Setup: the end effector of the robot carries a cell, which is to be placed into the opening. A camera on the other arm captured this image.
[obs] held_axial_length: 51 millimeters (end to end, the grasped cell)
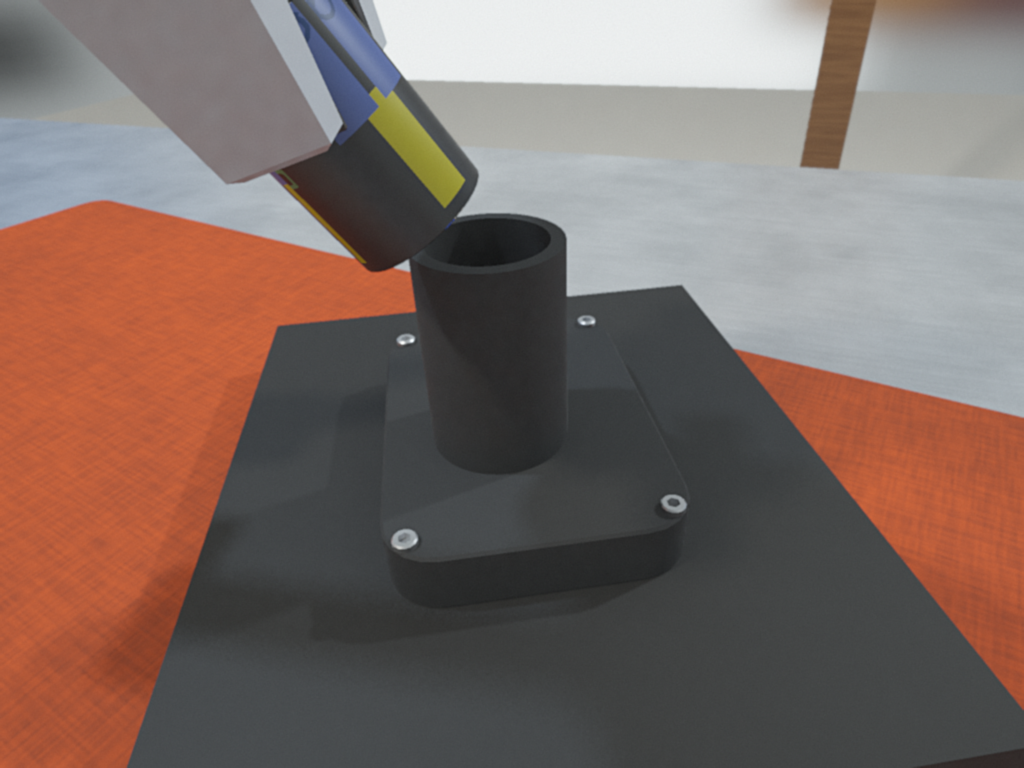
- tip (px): (421, 219)
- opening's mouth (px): (486, 240)
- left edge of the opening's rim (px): (422, 245)
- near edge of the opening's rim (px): (491, 266)
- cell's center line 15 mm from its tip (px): (360, 151)
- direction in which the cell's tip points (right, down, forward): [0.58, 0.60, 0.54]
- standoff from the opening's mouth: 0.0118 m
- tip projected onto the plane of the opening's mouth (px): (429, 281)
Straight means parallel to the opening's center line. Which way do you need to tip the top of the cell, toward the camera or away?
away
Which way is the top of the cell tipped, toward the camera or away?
toward
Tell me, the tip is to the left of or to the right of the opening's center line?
left
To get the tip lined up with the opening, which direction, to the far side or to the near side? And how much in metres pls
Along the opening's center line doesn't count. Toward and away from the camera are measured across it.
far side, 0.0176 m
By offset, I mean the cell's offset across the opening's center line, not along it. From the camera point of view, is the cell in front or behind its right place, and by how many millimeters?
In front, 17.6 mm
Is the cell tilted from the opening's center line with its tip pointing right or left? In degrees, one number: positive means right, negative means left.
34
